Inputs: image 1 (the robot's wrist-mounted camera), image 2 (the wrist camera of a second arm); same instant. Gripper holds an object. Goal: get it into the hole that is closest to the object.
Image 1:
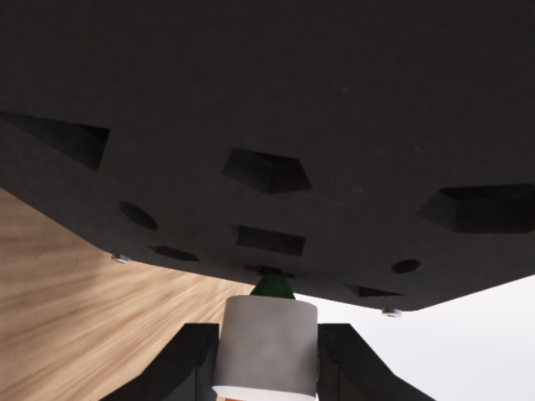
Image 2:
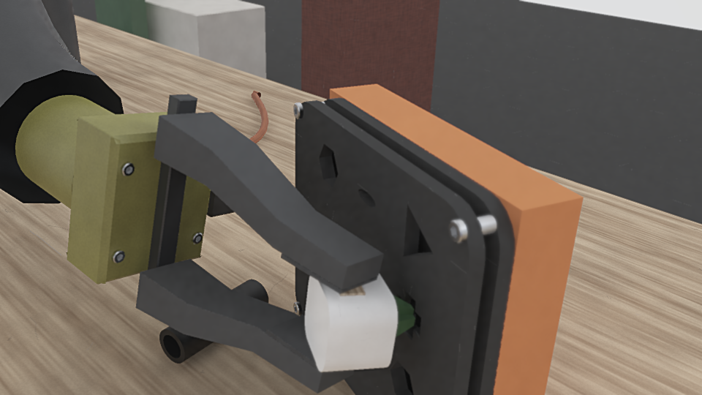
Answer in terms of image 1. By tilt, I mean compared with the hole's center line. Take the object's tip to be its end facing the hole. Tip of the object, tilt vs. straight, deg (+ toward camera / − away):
-11°
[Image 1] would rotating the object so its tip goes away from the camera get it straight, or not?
no
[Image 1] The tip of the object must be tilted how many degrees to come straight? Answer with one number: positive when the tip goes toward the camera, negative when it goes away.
+11°
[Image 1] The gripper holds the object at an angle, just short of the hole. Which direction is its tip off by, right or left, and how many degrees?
Left, 5 degrees
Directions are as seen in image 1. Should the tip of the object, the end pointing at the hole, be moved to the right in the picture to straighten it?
Yes
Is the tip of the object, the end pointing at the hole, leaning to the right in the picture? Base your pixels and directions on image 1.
No
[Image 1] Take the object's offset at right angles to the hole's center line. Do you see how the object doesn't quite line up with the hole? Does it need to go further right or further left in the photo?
It needs to go further left.
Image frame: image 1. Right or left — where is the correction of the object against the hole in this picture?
Left
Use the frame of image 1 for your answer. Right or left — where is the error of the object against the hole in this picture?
Right
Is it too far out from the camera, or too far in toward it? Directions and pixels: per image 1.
Too far out from the camera, 2.9 mm.
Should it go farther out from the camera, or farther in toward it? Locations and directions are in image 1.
Farther in toward the camera, 2.9 mm.
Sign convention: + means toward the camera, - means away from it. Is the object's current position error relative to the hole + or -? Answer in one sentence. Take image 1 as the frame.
The error is -.
